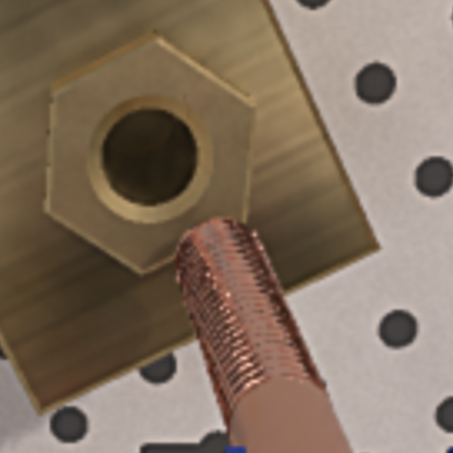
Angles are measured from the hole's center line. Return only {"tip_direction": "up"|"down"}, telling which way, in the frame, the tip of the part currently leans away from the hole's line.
{"tip_direction": "up"}
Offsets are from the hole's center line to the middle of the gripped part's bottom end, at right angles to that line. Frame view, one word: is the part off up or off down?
down
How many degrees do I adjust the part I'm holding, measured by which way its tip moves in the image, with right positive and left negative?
5°
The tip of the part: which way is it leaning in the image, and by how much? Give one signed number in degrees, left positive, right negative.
5°
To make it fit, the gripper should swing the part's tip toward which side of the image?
Right
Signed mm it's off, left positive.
-5.9 mm
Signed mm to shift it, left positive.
5.9 mm
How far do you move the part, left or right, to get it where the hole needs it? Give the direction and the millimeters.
5.9 mm left
